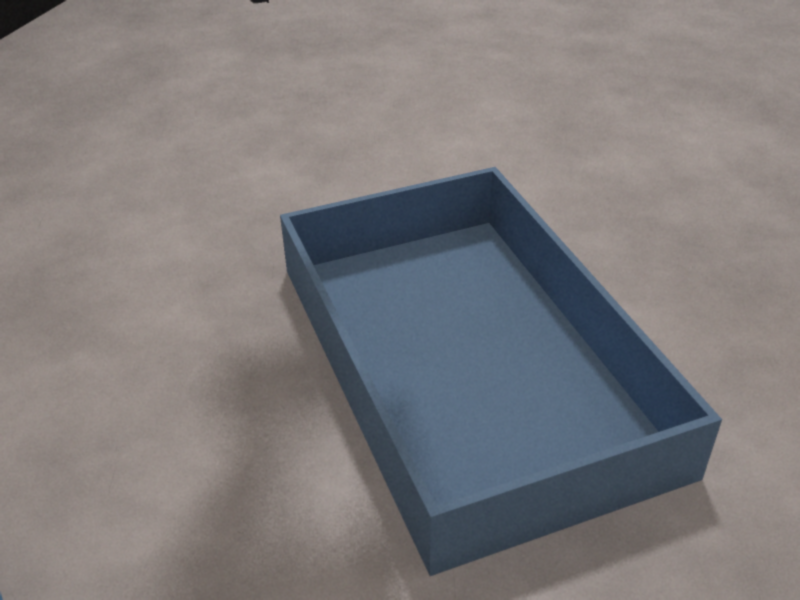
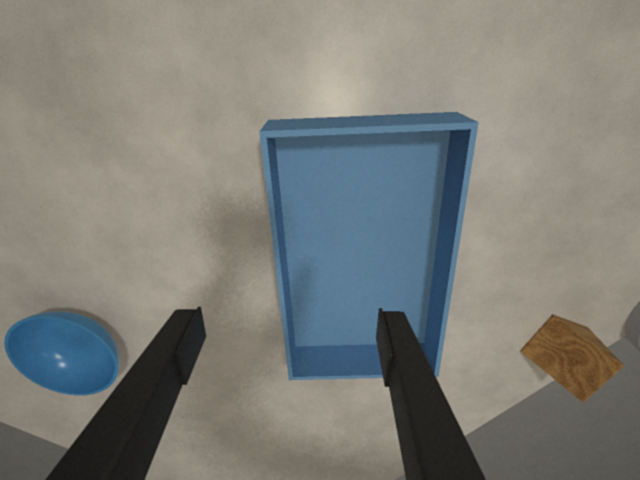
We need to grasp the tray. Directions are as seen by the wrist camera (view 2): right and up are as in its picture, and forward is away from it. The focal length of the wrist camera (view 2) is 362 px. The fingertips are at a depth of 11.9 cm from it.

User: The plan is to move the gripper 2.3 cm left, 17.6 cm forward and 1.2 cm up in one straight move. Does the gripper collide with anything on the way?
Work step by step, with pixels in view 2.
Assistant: Path of the gripper's tip: (290, 322) to (279, 258)
Height above the table: 17.7 cm to 1.6 cm
Nothing is in the way.
Answer: No

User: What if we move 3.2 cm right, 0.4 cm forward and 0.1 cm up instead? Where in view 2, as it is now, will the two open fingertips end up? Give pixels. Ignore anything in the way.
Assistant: (302, 315) and (470, 317)

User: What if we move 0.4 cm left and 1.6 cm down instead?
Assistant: (190, 369) and (363, 371)

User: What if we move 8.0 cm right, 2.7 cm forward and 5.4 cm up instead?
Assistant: (423, 172) and (564, 173)

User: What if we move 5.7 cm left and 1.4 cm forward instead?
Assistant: (61, 312) and (215, 314)
